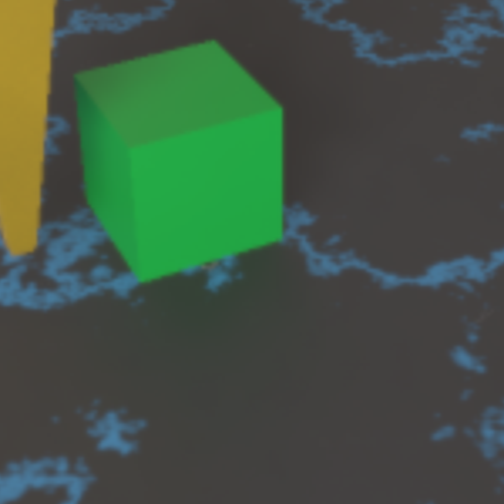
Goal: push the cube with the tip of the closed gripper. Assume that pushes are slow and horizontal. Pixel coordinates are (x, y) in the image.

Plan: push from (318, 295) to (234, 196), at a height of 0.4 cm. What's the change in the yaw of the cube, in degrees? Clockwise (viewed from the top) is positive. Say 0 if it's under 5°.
-33
